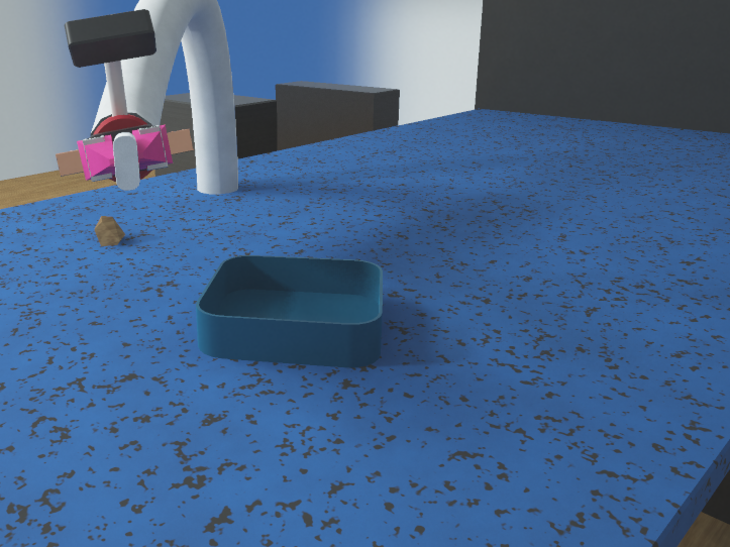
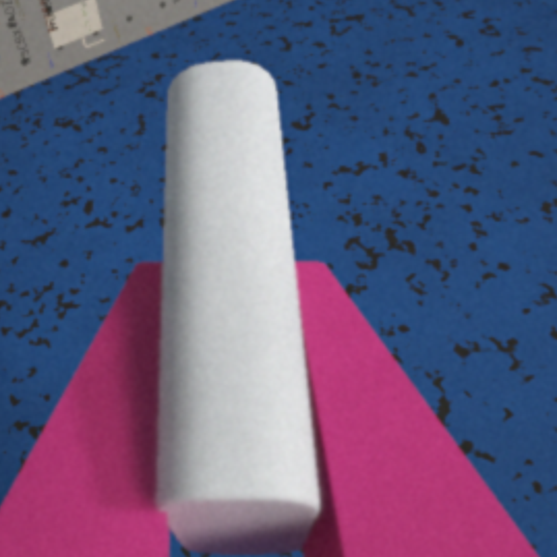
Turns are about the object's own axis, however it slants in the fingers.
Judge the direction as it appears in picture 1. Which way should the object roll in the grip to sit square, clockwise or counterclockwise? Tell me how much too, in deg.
6.8 deg counterclockwise
